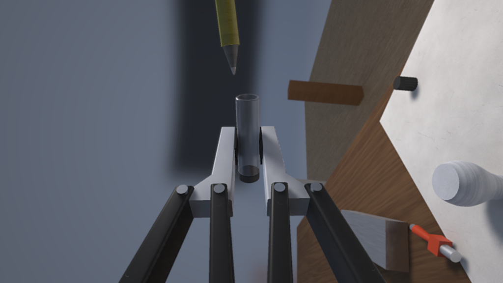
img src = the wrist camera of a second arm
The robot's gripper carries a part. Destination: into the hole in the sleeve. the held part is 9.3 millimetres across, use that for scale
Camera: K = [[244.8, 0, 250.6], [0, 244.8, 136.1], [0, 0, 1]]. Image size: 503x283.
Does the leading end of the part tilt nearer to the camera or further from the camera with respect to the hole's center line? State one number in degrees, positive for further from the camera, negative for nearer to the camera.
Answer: -13
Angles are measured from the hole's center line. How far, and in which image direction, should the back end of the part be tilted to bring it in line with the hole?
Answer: 5° to the right
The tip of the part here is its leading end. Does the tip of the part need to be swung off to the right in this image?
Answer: No.
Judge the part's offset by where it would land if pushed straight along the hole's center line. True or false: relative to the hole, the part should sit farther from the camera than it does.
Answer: False
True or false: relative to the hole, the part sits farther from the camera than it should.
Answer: True
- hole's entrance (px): [247, 97]
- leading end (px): [234, 74]
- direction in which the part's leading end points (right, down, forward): [0.11, 0.97, 0.22]
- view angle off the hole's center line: 74°
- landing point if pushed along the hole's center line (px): [234, 93]
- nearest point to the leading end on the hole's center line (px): [247, 77]
